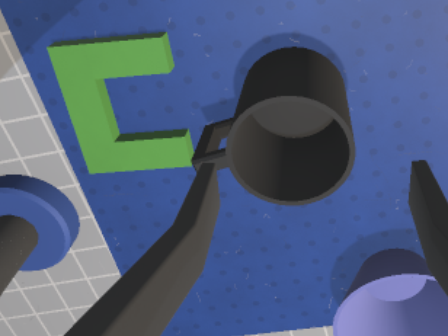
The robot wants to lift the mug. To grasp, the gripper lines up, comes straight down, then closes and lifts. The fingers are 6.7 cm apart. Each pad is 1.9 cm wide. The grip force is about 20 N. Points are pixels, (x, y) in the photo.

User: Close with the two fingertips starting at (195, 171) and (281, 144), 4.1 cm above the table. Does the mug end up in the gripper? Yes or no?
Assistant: Yes
